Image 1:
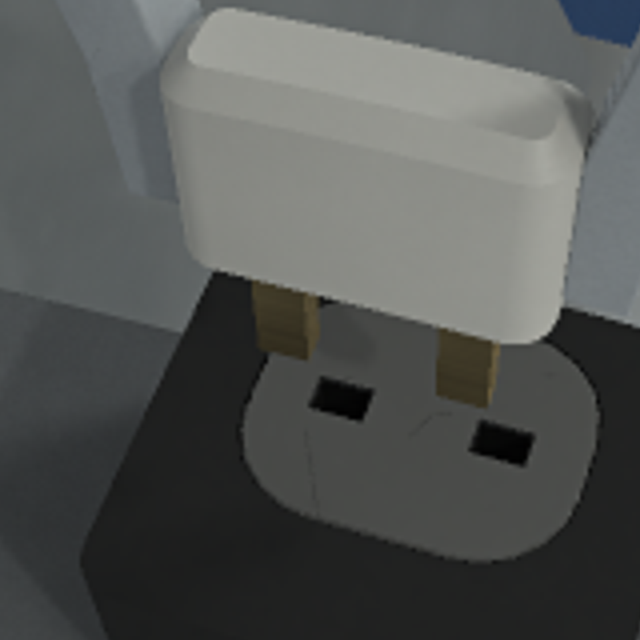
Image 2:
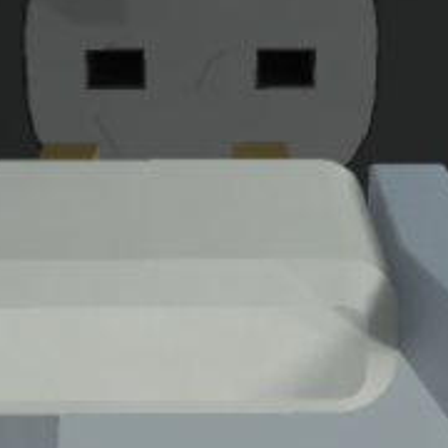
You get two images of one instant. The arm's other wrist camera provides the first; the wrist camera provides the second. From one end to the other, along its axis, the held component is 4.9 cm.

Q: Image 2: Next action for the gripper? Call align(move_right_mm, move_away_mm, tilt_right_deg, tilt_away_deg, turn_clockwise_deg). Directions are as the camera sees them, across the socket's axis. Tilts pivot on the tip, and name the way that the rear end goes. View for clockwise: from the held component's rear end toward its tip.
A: align(3.8, -6.0, 0, 0, 0)
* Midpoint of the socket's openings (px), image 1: (421, 420)
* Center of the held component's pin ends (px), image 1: (376, 367)
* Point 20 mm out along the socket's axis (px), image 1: (424, 330)
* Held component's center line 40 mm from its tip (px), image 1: (375, 136)
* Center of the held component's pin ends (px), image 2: (165, 157)
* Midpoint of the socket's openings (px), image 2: (200, 69)
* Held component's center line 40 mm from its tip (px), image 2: (154, 305)
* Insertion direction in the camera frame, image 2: [0.00, -0.36, 0.93]
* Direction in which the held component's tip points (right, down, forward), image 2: [0.00, -0.36, 0.93]
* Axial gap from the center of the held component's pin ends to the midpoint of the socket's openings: 18.2 mm
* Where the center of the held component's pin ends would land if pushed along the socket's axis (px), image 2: (169, 112)
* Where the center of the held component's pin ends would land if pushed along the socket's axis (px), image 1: (377, 447)
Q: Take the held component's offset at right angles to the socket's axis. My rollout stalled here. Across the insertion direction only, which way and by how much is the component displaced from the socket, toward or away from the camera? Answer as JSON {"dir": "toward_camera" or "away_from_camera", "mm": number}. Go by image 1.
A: {"dir": "toward_camera", "mm": 4.3}
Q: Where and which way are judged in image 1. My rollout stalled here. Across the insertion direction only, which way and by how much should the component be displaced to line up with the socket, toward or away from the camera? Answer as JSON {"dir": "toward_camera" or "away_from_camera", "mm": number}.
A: {"dir": "away_from_camera", "mm": 4.3}
